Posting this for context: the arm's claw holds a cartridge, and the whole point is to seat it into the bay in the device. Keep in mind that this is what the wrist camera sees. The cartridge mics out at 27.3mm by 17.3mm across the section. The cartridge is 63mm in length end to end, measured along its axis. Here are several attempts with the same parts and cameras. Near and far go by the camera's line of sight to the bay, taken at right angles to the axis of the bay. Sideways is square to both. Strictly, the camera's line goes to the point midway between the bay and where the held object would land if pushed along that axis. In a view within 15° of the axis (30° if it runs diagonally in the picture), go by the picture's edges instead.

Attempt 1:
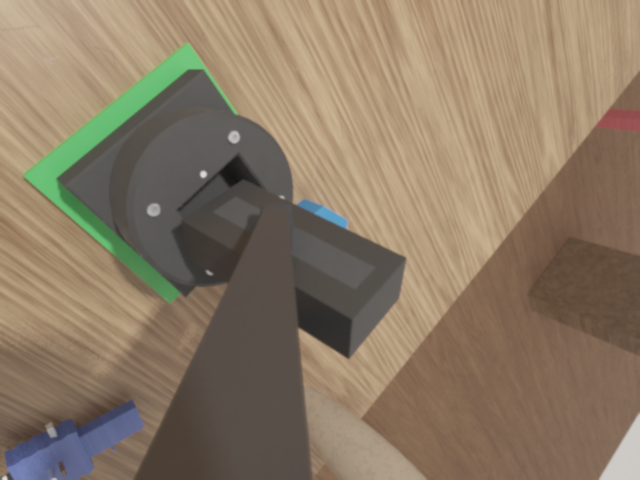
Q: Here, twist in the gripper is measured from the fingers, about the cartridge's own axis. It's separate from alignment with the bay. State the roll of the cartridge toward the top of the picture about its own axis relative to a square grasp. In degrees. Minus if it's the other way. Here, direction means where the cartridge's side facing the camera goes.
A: 2

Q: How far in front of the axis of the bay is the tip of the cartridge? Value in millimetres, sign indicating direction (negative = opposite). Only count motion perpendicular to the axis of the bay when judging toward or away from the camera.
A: 2.7
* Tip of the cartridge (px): (217, 219)
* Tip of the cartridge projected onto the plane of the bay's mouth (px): (209, 214)

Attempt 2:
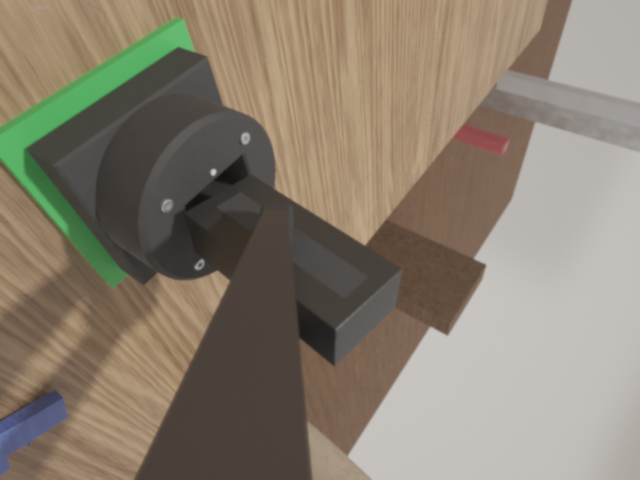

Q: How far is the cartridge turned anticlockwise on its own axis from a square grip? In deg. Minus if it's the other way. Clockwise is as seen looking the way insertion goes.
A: 0

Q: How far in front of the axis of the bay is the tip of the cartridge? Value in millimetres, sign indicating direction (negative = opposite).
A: 3.5

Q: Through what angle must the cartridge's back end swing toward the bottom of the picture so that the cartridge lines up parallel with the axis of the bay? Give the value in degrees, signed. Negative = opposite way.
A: -6
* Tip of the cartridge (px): (222, 212)
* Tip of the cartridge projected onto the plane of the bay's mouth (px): (211, 206)

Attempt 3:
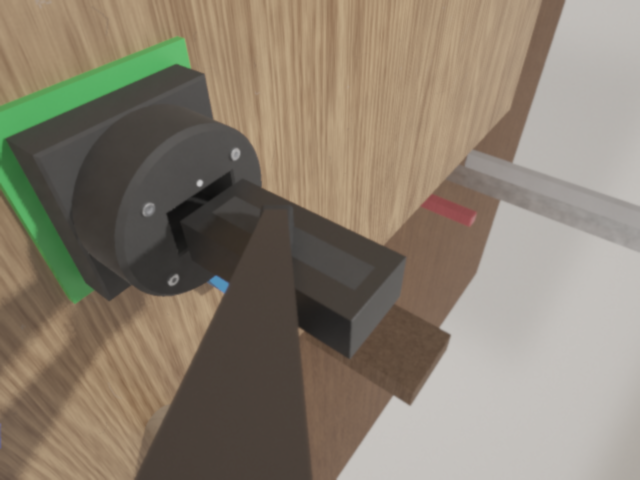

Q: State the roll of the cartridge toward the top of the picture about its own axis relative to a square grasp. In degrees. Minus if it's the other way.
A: 0

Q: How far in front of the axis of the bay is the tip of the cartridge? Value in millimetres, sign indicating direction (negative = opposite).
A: 0.0

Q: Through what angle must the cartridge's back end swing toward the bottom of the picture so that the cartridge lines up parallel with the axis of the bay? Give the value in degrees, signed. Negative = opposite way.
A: 0
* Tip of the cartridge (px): (217, 218)
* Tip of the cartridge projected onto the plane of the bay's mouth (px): (206, 212)
